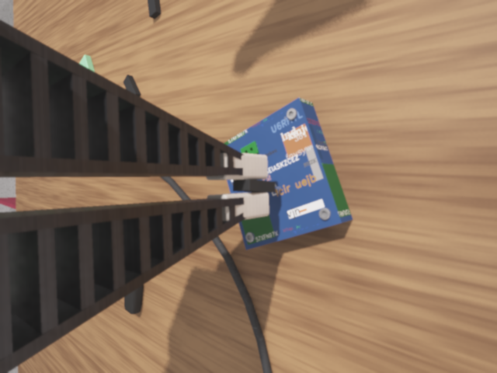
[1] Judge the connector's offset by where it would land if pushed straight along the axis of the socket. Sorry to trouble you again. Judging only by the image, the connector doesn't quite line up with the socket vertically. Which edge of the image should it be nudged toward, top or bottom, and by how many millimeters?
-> Top, 17.3 mm
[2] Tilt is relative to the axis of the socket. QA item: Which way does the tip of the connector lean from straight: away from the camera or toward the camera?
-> The tip leans 5° away from the camera.
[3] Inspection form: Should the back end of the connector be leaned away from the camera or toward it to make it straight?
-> The back end should be leaned 5° away from the camera.
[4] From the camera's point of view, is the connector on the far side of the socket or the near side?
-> The near side
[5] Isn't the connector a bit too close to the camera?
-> Yes
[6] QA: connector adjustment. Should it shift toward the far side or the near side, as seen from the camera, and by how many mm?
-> Far side, 17.9 mm
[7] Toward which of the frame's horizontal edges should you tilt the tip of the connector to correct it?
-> Toward the top edge
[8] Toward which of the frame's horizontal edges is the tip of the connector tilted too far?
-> Toward the bottom edge
